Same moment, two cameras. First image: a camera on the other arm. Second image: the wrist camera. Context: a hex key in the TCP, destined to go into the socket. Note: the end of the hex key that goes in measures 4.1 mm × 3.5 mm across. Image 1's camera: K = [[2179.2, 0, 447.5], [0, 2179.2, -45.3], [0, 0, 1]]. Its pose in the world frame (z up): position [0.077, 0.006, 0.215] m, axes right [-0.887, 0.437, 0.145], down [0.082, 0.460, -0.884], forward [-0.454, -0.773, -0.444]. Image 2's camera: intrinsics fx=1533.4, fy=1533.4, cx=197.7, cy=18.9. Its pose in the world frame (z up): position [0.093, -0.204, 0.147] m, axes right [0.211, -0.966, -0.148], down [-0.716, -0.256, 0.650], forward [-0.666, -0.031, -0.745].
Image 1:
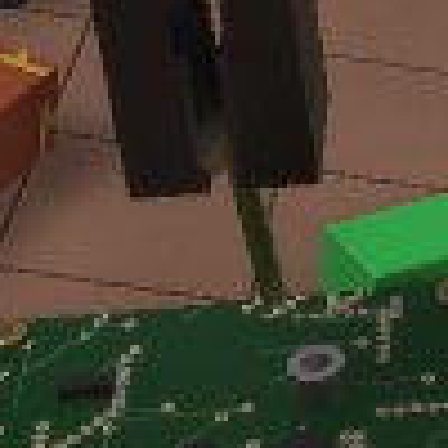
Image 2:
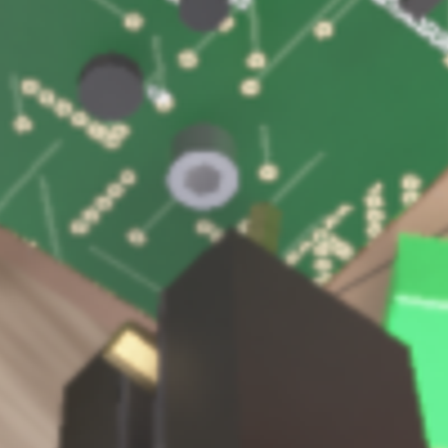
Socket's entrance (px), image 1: (315, 362)
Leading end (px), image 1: (275, 299)
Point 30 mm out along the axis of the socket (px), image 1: (286, 185)
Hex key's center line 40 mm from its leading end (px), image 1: (220, 88)
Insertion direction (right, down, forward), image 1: [0.10, 0.89, 0.45]
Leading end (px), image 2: (265, 215)
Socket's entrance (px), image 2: (203, 179)
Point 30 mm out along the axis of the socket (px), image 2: (206, 353)
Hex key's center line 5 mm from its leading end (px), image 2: (261, 237)
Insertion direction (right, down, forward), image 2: [-0.01, -0.50, 0.87]
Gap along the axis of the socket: 8.0 mm
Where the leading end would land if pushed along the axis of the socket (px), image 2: (261, 174)
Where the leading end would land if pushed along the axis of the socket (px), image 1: (283, 344)

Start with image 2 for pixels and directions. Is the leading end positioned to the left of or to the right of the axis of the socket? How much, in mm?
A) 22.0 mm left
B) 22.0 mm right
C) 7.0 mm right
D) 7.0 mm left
C

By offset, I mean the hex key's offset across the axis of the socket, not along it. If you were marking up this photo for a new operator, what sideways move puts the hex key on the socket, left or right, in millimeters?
Left, 7.0 mm

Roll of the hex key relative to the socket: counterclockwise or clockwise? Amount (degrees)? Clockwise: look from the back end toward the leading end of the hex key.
Can't tell exactly from this view: probably between 33° clockwise and 5° counterclockwise. I'd look again from closer, or from another side.

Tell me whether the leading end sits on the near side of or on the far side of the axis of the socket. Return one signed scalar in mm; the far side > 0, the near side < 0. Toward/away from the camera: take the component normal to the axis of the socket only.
-0.4

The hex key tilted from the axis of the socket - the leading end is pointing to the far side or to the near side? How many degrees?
Can't tell exactly from this view: somewhere between 6° to the near side and 24° to the far side. I'd look again from closer, or from another side.

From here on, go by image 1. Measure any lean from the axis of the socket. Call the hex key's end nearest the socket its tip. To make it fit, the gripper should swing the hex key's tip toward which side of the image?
Left

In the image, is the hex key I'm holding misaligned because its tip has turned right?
Yes
